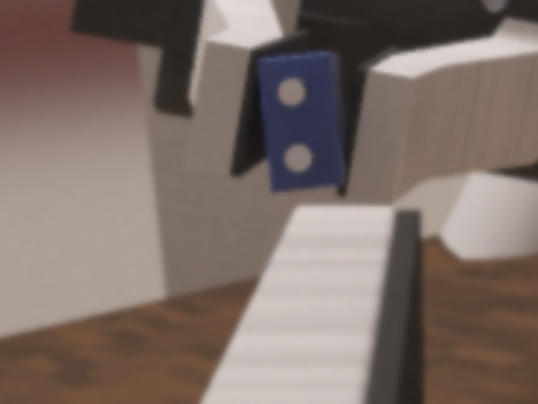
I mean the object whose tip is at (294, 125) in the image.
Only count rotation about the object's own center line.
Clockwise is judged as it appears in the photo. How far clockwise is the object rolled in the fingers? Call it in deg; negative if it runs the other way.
-16

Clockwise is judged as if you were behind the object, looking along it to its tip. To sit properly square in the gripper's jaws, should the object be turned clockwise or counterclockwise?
Counterclockwise

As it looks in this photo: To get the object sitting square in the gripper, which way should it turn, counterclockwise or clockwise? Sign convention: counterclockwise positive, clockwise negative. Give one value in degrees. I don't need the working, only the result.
-16

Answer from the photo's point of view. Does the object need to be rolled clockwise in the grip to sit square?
Yes
